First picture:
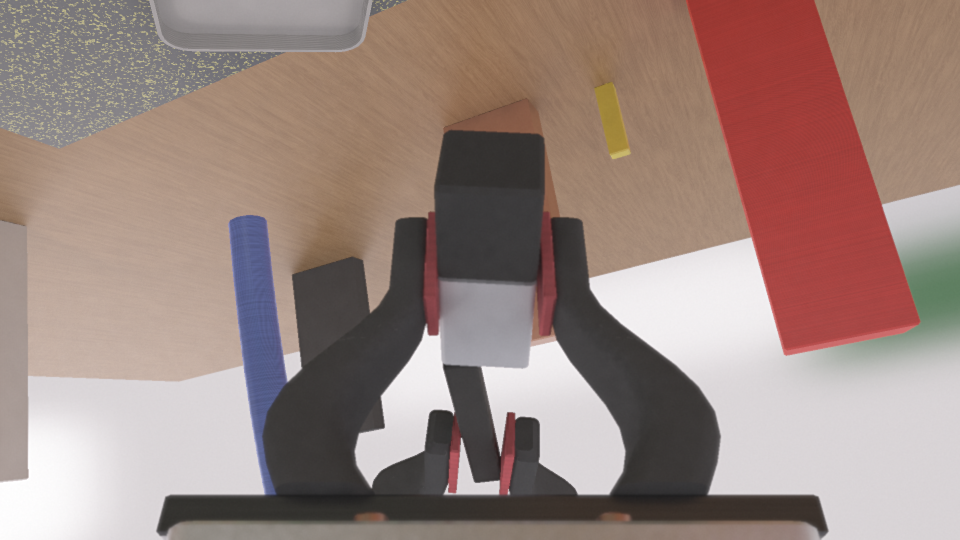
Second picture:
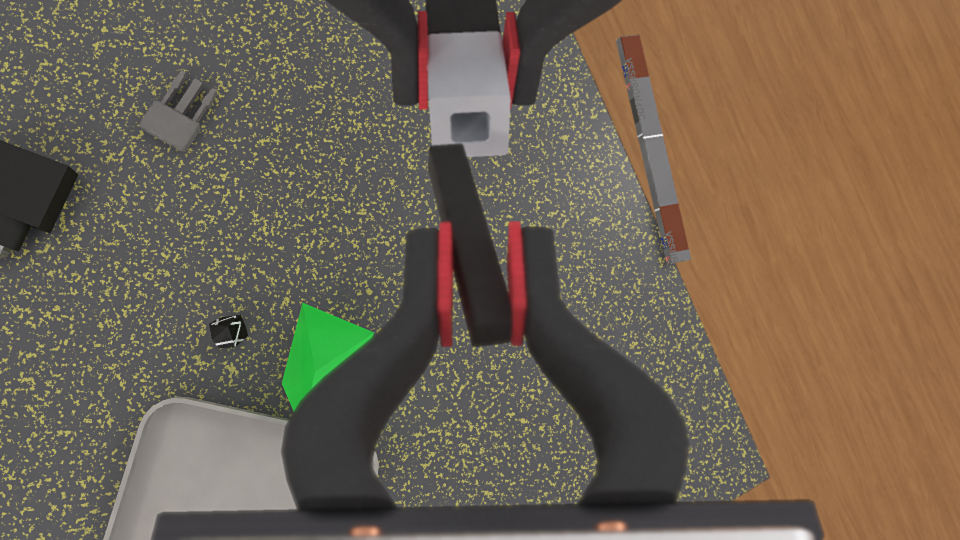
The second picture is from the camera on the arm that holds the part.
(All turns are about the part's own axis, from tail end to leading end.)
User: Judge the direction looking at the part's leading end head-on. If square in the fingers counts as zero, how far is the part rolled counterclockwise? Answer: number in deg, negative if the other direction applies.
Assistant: 6
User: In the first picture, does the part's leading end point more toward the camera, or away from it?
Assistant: toward
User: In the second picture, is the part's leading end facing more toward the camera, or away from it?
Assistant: away
